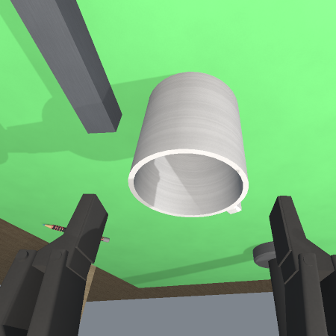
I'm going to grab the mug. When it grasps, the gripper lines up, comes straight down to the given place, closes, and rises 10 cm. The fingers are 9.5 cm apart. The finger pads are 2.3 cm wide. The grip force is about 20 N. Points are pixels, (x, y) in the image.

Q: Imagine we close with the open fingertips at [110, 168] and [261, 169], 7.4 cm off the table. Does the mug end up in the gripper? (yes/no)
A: yes
